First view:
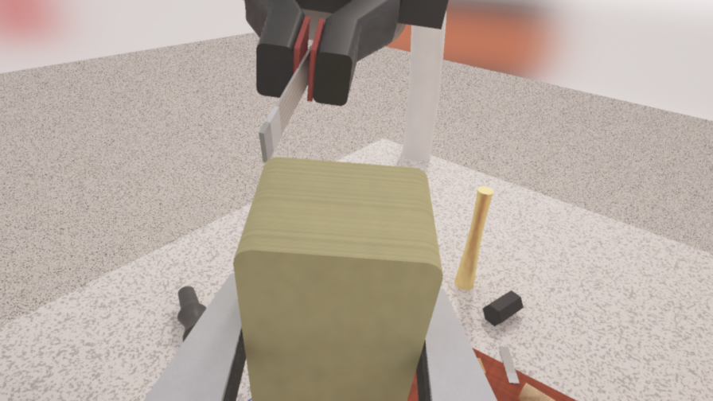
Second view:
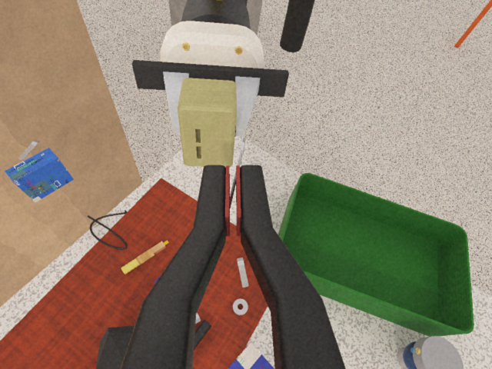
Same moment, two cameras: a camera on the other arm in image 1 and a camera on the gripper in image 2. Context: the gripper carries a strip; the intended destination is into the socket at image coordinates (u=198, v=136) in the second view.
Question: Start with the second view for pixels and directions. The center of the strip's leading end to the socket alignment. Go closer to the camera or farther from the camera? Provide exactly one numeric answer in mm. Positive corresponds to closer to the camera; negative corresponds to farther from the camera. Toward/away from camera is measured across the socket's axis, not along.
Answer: -9.4
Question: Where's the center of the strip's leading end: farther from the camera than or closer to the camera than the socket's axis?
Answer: closer
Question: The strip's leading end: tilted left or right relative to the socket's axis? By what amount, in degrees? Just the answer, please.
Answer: 9.9 deg right
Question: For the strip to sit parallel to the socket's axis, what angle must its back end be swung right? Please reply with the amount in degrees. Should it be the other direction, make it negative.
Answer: 9.9
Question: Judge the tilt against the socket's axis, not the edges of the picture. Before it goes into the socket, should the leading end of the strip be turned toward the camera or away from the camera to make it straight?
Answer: toward
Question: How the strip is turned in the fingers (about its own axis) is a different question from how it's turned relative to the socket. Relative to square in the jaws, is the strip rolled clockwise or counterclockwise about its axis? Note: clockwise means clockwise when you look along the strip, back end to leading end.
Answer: clockwise
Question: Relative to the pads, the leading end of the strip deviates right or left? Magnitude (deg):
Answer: 9.4 deg right
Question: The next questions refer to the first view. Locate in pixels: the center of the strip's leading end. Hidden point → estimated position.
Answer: [263, 148]
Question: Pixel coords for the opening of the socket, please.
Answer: [366, 233]
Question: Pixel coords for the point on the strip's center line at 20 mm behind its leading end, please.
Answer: [291, 97]
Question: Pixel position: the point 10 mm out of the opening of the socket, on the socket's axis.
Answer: [367, 203]
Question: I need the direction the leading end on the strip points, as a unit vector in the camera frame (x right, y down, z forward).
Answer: [-0.21, 0.70, -0.68]
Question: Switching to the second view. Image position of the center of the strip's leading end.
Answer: [243, 144]
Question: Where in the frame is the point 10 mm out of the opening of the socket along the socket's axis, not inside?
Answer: [196, 149]
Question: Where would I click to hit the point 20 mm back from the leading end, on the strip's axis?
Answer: [237, 170]
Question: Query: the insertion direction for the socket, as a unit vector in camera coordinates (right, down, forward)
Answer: [-0.03, -0.78, 0.62]
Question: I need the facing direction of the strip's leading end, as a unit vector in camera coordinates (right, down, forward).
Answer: [0.13, -0.68, 0.72]
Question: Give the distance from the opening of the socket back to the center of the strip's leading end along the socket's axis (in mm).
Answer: 14.8
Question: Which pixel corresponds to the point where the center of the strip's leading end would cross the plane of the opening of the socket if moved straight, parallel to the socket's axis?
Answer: [242, 125]
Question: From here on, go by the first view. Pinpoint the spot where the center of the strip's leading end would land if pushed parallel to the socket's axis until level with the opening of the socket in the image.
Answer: [249, 190]
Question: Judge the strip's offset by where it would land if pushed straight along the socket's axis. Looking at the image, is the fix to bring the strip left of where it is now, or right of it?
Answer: The fix is to bring it right.
